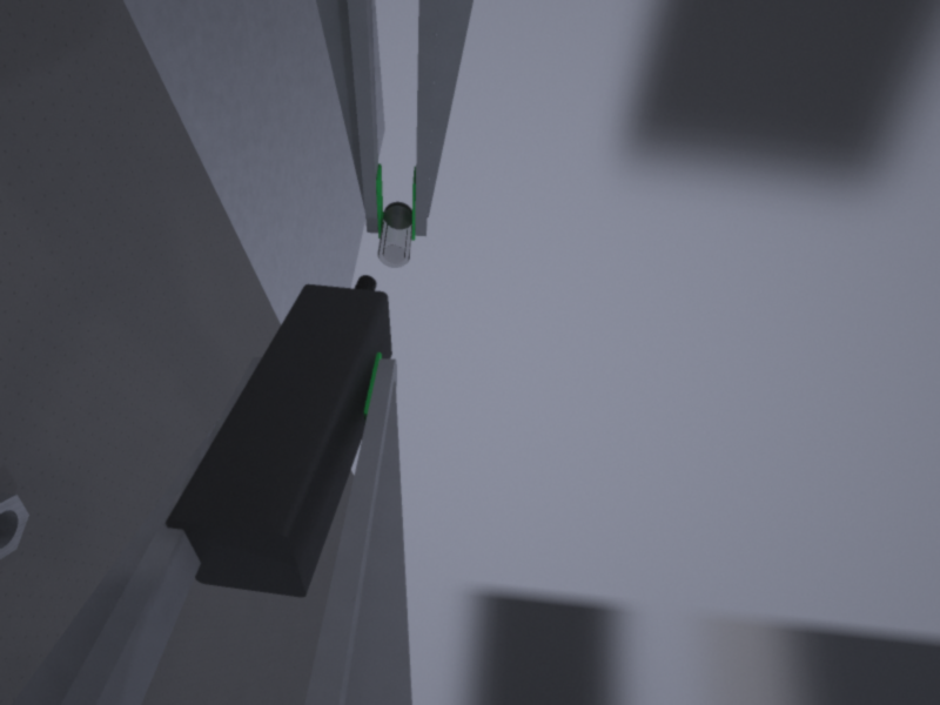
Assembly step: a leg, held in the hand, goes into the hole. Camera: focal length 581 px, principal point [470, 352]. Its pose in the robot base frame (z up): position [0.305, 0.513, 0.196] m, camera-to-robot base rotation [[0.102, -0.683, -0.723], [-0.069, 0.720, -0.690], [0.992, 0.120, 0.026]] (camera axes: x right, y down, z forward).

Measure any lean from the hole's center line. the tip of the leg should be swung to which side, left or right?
left
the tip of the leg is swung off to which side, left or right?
right
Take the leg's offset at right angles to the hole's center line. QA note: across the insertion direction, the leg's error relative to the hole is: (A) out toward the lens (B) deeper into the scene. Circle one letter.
A
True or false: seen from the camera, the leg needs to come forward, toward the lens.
False
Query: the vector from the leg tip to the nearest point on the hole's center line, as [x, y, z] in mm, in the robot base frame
[-2.3, -0.6, 6.6]
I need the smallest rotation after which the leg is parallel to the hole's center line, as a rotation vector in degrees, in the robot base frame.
[8, 0, 5]
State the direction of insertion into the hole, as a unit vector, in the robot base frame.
[0.00, -1.00, -0.08]
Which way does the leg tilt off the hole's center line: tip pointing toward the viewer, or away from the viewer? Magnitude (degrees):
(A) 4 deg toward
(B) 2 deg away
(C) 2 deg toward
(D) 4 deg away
D
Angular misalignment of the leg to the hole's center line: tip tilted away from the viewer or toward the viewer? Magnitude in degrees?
away, 4 deg
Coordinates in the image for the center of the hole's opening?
[393, 255]
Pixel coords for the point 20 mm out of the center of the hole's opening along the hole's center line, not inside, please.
[389, 295]
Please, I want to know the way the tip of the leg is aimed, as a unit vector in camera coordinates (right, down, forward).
[0.12, -0.64, 0.76]
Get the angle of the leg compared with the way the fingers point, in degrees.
9 deg
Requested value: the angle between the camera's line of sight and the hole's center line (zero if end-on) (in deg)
38 deg
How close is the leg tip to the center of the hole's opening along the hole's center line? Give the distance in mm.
17 mm
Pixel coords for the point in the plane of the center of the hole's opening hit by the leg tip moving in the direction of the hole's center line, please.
[373, 248]
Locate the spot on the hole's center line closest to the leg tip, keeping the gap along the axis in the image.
[389, 289]
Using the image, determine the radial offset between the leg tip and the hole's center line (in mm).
7 mm
